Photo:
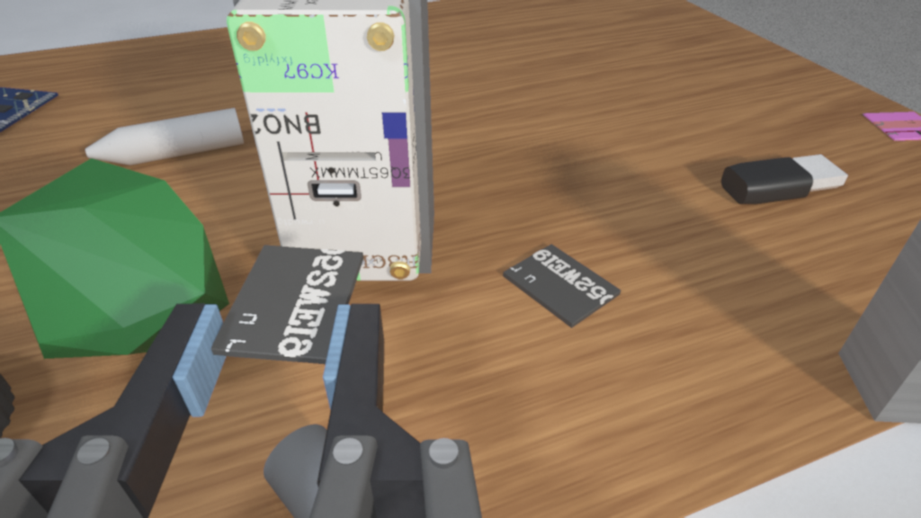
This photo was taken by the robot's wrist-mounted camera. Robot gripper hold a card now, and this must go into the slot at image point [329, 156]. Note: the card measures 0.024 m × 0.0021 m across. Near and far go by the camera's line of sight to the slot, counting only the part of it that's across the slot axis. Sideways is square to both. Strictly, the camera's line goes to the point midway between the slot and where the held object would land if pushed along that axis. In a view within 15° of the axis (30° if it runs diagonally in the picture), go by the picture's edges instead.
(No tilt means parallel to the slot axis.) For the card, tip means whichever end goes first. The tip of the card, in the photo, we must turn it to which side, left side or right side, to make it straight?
left
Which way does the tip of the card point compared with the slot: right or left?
Right
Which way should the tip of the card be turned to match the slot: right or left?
Left
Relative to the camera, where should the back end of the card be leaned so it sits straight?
Toward the camera
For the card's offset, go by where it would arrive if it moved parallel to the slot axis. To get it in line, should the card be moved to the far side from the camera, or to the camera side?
To the camera side, 7.3 mm.
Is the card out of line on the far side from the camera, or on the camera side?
On the far side from the camera, 7.3 mm.
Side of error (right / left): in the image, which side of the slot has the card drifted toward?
Right
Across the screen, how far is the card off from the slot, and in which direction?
3.1 mm to the right
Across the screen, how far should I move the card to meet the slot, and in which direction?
3.1 mm to the left
